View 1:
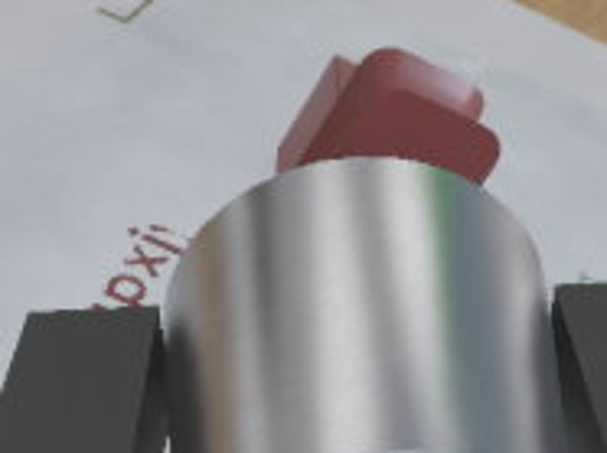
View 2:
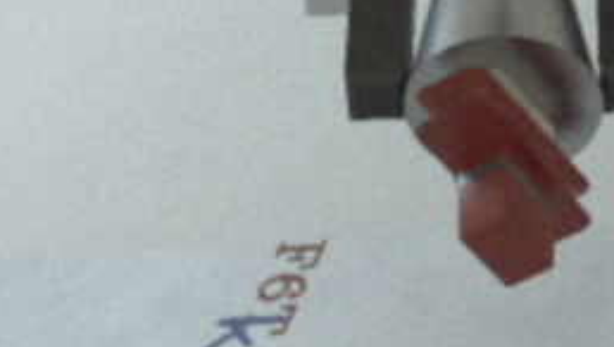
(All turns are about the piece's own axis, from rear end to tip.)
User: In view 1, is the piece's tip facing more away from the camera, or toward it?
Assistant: away

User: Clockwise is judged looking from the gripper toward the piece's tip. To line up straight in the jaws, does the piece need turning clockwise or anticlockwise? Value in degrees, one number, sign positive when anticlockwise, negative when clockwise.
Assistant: +30

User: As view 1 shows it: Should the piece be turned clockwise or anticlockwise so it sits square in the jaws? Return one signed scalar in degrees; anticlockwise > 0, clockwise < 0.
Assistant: +30
